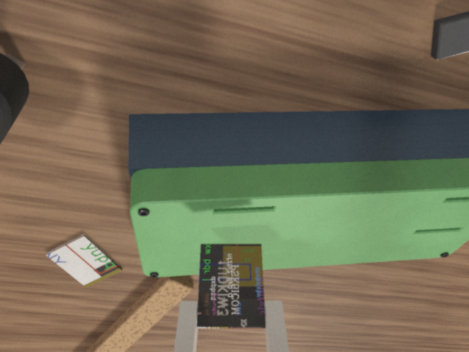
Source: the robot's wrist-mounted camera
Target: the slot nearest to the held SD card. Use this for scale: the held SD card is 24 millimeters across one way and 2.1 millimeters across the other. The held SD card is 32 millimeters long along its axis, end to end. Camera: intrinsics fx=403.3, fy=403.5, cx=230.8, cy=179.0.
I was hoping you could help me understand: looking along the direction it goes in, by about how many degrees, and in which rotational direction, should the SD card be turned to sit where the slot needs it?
5° clockwise
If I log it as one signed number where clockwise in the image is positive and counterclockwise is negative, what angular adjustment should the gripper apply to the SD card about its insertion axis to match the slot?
5°
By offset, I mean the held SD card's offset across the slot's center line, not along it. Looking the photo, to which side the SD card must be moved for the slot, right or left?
Right
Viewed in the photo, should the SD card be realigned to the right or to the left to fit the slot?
Right
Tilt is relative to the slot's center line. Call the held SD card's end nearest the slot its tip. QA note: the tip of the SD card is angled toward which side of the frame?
Right
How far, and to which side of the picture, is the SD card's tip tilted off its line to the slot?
6° to the right
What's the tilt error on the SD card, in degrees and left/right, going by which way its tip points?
6° right
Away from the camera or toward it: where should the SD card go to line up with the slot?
Toward it
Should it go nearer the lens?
Yes
